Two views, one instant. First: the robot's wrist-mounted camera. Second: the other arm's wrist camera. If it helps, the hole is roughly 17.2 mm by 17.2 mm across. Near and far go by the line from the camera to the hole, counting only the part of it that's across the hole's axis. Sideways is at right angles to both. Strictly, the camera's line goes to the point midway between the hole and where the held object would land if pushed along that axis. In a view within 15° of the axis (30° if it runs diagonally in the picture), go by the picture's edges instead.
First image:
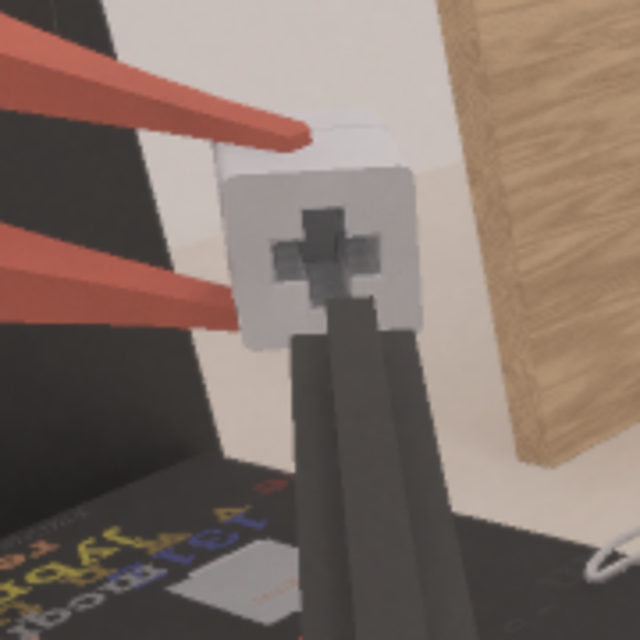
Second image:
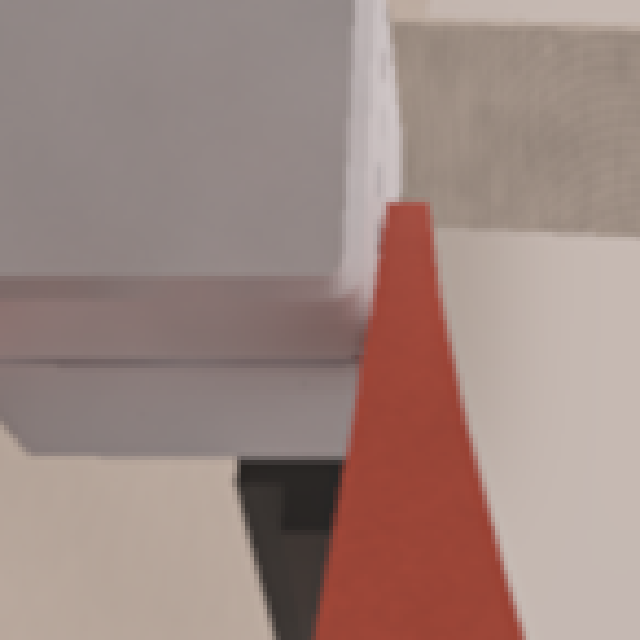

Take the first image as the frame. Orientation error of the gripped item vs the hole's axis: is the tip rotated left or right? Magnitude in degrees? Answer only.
5° right
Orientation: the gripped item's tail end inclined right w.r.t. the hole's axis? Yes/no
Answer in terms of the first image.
no
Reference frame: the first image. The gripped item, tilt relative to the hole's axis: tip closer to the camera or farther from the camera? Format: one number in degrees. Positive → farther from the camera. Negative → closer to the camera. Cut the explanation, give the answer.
-1
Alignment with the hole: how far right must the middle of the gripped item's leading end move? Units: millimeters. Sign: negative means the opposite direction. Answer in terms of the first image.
0.9
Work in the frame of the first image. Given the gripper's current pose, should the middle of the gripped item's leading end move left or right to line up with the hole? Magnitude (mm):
0.9 mm right
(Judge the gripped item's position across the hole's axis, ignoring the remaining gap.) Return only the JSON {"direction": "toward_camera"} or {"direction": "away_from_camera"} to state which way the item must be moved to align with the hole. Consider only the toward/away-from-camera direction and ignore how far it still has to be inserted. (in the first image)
{"direction": "away_from_camera"}
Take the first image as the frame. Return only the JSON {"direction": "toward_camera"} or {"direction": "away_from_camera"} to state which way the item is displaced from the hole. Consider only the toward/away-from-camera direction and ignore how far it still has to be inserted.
{"direction": "toward_camera"}
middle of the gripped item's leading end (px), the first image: (354, 353)
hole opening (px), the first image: (327, 260)
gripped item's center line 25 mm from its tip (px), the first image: (364, 440)
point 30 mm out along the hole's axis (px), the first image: (352, 329)
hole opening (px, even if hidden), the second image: (216, 278)
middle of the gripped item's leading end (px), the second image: (316, 455)
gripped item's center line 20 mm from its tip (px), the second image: (324, 515)
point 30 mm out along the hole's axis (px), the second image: (258, 386)
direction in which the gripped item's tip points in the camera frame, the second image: [0.04, -0.55, -0.83]
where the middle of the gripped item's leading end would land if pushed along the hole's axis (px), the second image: (265, 299)
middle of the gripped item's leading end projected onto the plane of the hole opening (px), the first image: (313, 236)
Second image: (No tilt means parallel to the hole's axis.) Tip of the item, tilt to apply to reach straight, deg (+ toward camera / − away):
4°
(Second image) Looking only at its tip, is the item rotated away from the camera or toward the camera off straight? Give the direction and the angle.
Away from the camera, 4°
